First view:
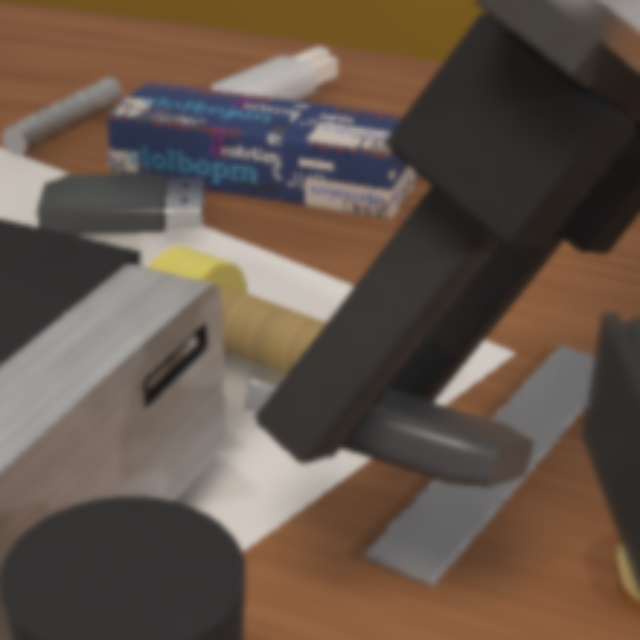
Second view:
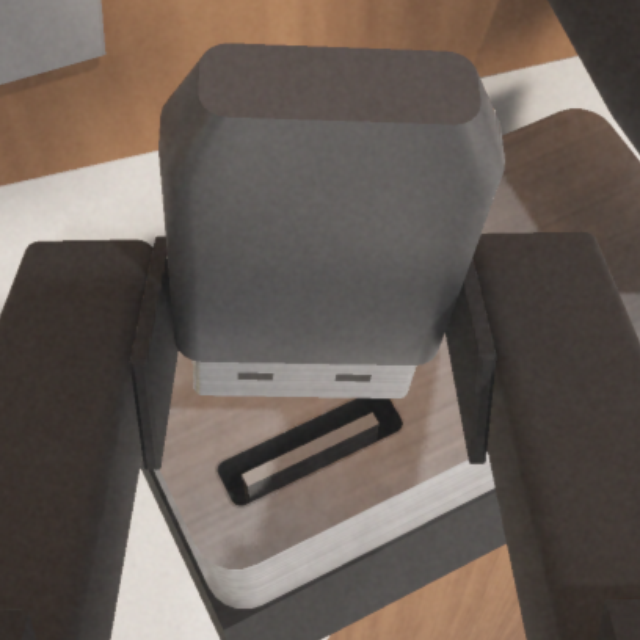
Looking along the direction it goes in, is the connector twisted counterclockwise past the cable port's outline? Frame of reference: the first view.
No.
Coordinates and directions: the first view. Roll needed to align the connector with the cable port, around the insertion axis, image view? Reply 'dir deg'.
ccw 26
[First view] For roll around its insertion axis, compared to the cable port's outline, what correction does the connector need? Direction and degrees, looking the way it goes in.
Counterclockwise 26°
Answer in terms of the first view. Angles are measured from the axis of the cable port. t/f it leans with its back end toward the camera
true
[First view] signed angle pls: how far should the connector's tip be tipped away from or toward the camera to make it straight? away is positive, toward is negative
-4°
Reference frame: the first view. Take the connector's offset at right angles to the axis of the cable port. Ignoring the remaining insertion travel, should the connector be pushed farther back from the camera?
No.
